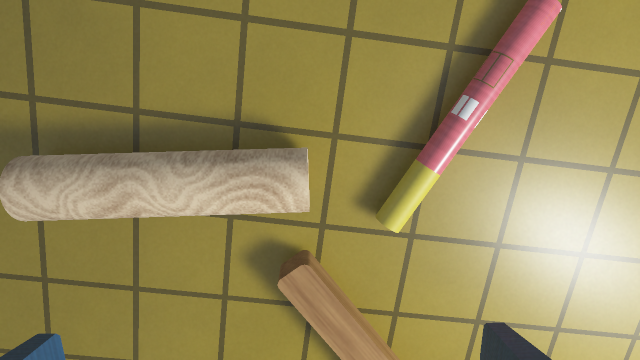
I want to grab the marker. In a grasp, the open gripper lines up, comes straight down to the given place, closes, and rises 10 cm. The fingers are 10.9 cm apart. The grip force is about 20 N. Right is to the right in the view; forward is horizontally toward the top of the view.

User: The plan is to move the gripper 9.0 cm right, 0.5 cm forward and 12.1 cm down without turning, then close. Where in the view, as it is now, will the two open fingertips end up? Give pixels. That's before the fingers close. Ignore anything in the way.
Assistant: (355, 193) and (543, 190)

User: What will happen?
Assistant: It's held firmly, and lifts cleanly.

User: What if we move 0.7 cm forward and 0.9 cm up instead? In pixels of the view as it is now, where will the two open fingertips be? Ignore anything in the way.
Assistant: (34, 350) and (501, 339)
